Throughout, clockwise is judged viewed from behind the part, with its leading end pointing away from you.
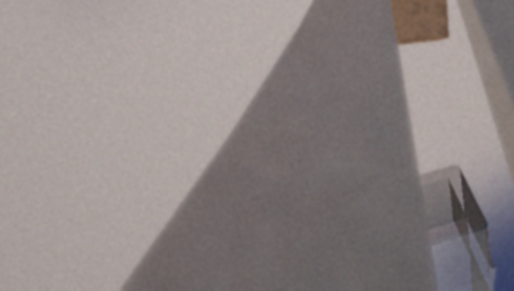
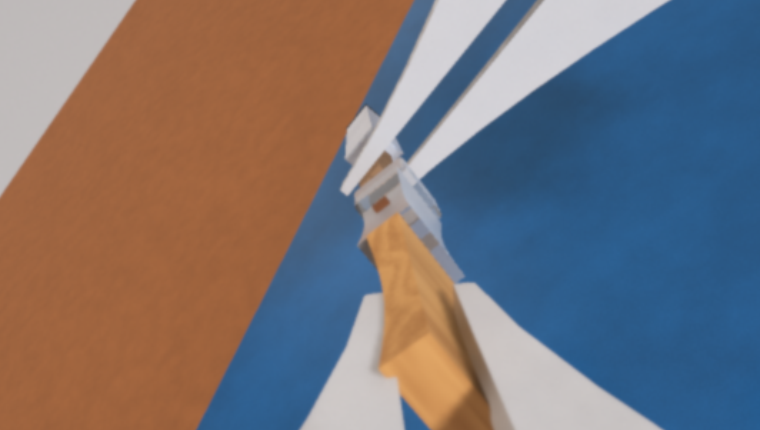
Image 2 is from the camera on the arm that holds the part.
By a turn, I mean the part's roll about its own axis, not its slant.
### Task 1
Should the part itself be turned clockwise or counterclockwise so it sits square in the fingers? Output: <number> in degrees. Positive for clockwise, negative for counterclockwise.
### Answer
31
